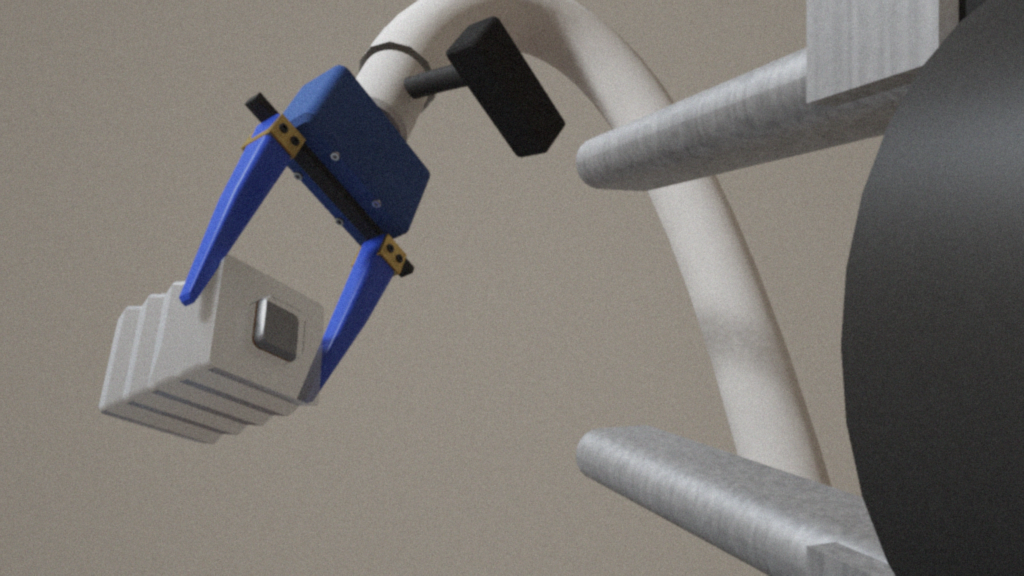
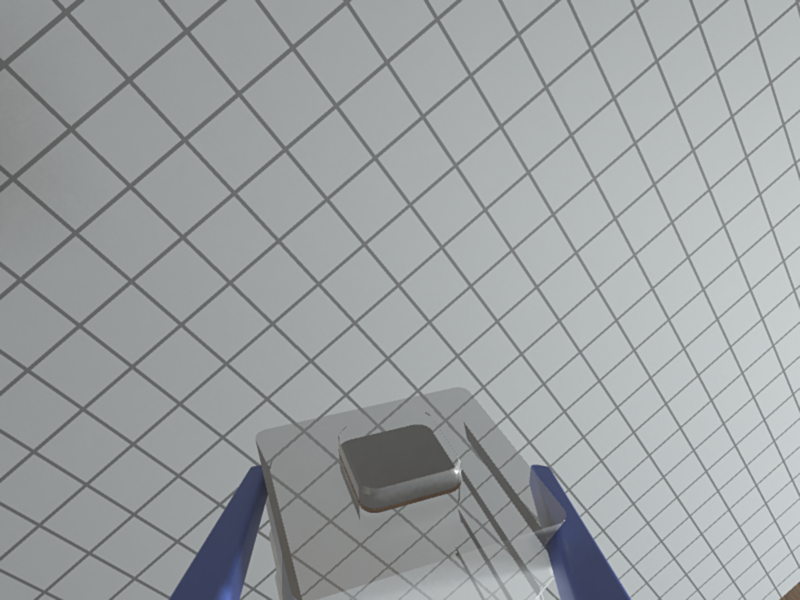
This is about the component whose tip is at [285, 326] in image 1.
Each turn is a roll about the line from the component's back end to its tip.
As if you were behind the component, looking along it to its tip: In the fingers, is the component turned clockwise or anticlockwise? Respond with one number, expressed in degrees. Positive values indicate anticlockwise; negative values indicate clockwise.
-20
